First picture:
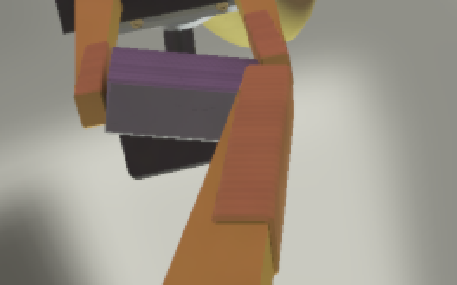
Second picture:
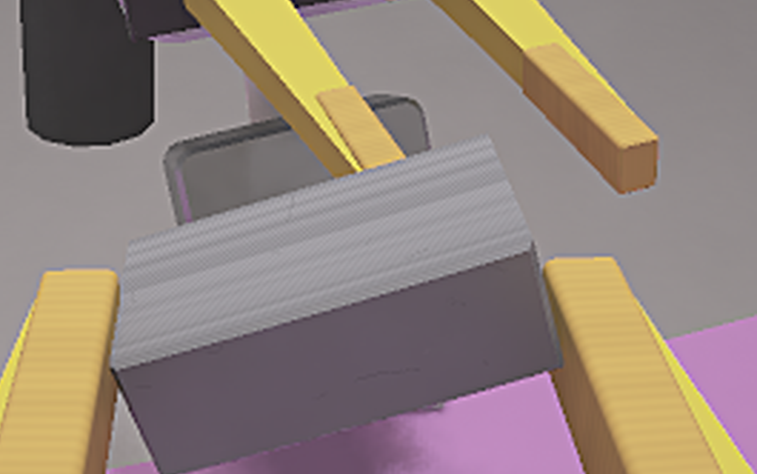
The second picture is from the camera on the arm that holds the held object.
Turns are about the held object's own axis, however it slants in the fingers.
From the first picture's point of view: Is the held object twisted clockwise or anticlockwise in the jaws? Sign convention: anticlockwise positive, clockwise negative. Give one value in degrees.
-17
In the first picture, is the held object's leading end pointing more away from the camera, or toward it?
Toward
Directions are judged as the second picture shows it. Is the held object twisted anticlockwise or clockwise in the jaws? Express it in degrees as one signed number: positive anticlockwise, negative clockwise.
17
